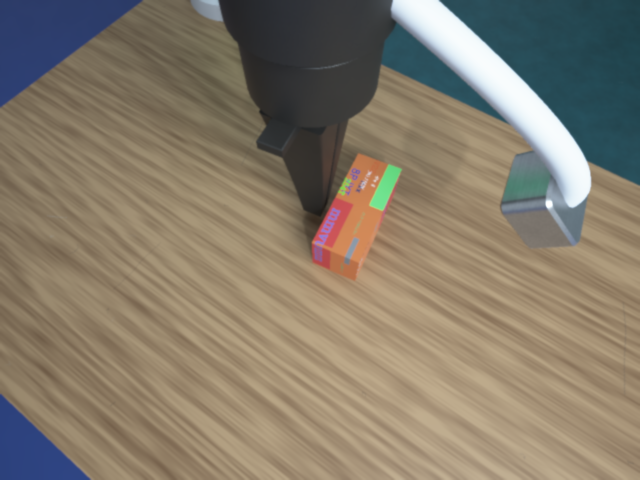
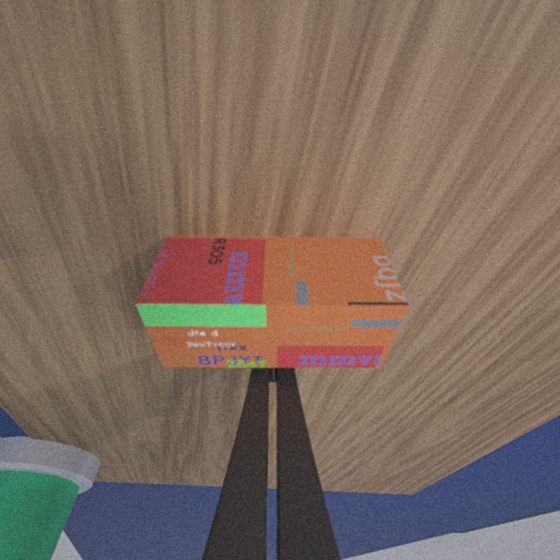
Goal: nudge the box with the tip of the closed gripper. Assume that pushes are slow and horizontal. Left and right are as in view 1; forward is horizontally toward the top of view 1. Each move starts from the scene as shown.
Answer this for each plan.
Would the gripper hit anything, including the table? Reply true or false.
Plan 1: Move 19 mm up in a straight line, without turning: false
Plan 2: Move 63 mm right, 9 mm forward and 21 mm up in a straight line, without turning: true
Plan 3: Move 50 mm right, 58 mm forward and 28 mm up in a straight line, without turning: true
